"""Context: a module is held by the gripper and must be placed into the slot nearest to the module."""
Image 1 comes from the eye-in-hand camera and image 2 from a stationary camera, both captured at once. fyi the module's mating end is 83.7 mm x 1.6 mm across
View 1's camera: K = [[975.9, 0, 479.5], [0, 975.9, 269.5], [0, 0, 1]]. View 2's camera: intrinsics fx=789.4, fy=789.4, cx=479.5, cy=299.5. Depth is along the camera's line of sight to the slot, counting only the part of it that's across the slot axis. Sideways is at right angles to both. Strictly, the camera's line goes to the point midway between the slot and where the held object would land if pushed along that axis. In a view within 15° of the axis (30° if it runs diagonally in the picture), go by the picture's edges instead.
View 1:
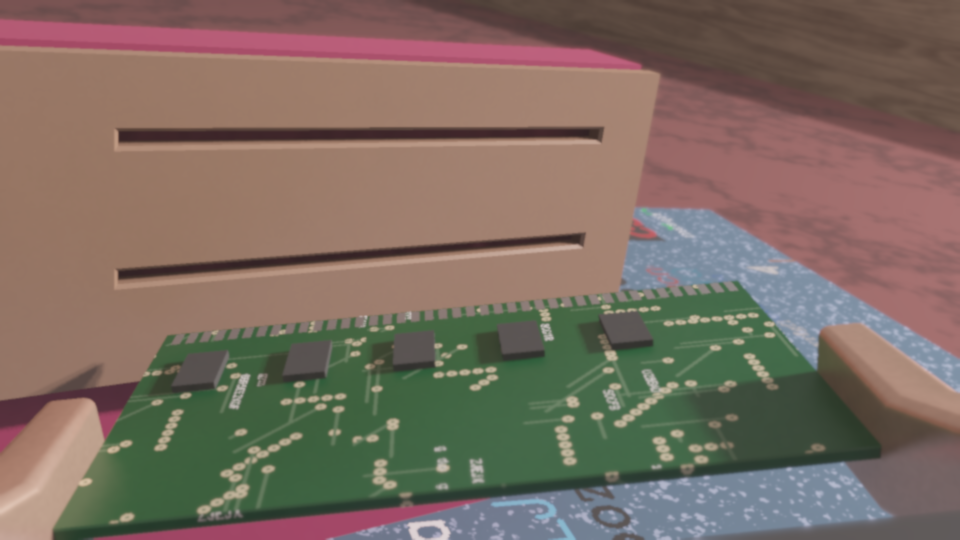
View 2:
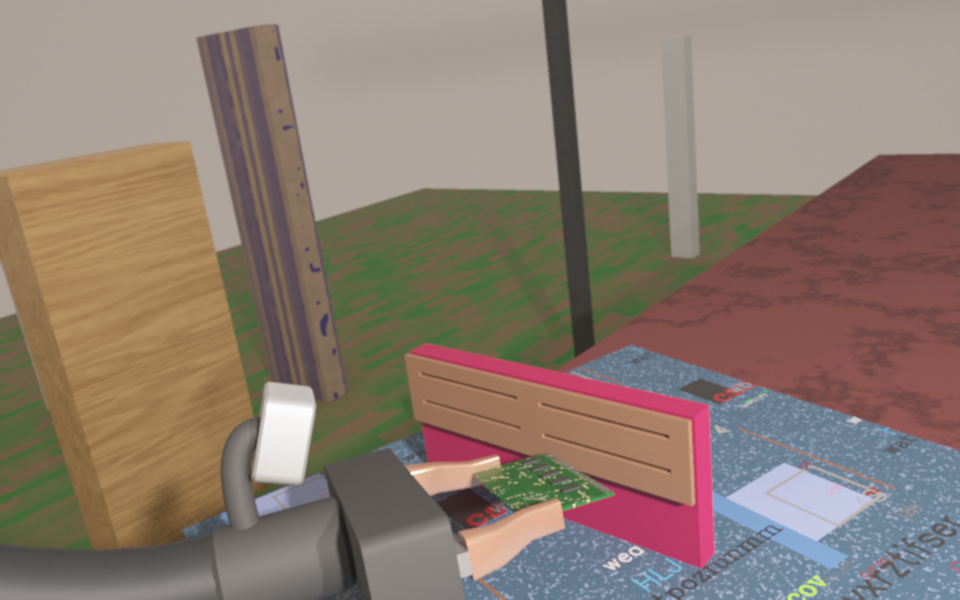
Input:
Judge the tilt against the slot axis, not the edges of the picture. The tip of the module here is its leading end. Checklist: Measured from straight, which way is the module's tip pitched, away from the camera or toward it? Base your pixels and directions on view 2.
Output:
The tip is pitched 21° toward the camera.

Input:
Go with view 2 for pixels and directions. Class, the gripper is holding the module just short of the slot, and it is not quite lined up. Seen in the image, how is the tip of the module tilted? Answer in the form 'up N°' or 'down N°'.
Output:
down 20°

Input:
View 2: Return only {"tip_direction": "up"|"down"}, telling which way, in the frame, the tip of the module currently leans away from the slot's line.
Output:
{"tip_direction": "down"}

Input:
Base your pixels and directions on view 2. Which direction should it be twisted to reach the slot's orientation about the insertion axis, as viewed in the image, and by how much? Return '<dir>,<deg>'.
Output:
clockwise,12

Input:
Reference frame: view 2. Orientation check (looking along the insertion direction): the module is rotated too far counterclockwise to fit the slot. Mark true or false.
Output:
True
